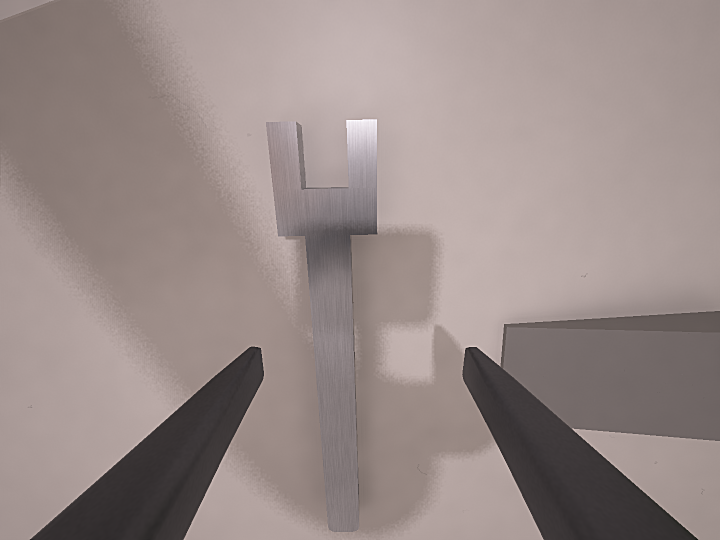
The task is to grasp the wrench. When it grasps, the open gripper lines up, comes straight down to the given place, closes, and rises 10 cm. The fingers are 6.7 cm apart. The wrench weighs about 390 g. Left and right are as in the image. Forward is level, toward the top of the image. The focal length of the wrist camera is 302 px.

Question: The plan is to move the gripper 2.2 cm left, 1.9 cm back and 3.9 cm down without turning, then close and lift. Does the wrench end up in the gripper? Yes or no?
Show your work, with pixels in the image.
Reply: Open fingertips: (247, 345) and (387, 345)
Their height above the table: 0.6 cm
Way in: clear.
The fingers overlap it by 0.5 cm from their tips.
Width at the pads: 1.7 cm
Once gripped, the pads press on it head-on.
Weight: about 390 g
Center of mass: (335, 350), 0.3 cm horizontally from the middle of where it's gripped
The pads can hold that.
Answer: Yes
